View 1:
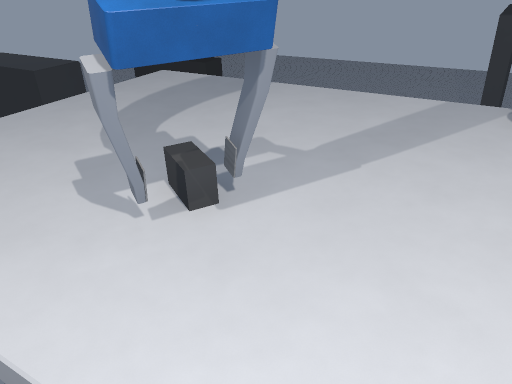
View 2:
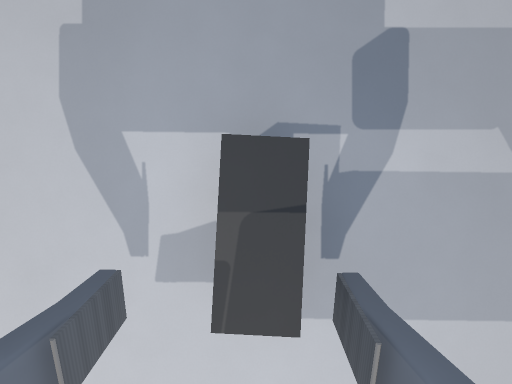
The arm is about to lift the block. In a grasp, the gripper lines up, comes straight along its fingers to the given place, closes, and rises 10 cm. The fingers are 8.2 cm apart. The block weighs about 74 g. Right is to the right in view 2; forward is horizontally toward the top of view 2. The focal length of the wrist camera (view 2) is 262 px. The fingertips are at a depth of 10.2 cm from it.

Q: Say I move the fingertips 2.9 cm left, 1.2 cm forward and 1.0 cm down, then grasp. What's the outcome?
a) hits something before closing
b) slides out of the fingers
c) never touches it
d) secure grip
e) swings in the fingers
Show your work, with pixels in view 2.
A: Open fingertips: (68, 258) and (259, 260)
Their height above the table: 1.6 cm
Way in: a finger hits the block at (282, 332).
Answer: a
